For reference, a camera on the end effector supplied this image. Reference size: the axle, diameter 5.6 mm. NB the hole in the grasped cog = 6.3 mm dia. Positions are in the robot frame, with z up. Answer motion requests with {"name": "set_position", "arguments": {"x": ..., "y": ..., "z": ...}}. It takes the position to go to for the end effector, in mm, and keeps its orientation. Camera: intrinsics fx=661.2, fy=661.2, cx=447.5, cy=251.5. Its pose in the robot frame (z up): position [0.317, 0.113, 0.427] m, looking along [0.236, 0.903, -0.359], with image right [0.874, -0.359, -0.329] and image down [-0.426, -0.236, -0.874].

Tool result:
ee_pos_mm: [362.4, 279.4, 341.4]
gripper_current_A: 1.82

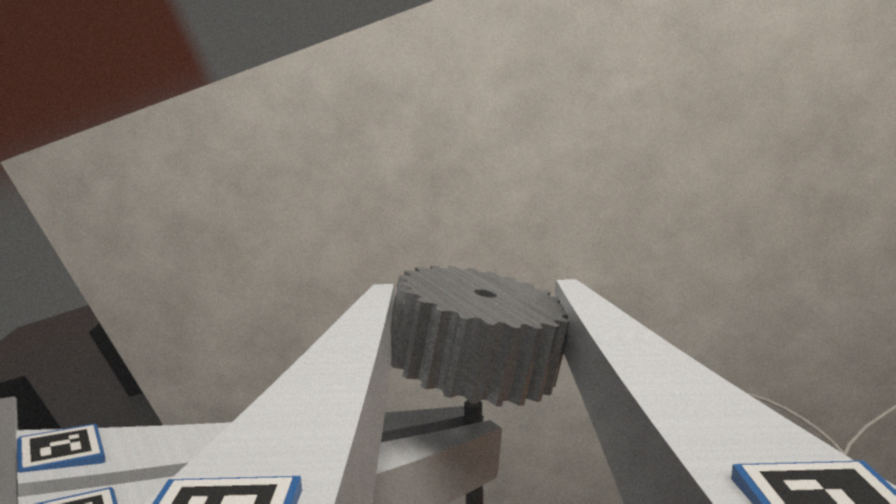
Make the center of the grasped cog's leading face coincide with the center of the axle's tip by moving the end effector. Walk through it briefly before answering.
Now at [362.4, 279.4, 341.4]
Move by [-0.7, 13.3, -20.8]
x: 362.4 - 0.7 = 361.7
y: 279.4 + 13.3 = 292.7
z: 341.4 - 20.8 = 320.6
Answer: {"name": "set_position", "arguments": {"x": 361.7, "y": 292.7, "z": 320.6}}
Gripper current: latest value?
1.82 A
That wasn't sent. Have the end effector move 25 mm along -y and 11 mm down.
{"name": "set_position", "arguments": {"x": 362.4, "y": 254.4, "z": 330.4}}
